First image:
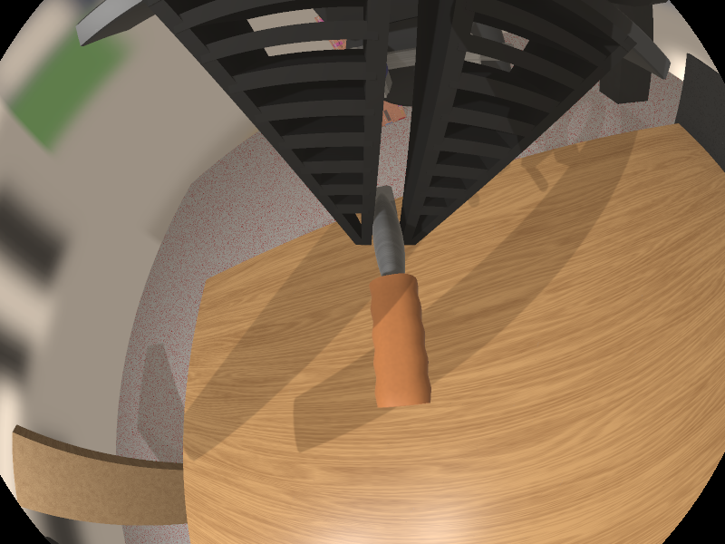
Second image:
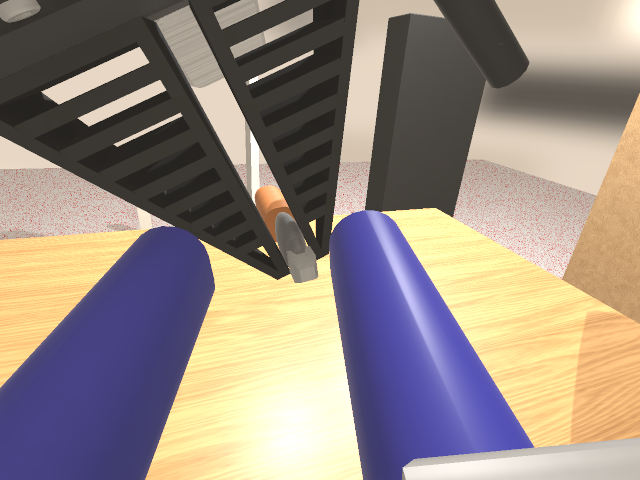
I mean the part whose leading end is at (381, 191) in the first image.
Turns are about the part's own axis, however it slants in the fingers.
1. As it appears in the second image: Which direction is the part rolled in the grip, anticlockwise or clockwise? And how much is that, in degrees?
Clockwise, 16°
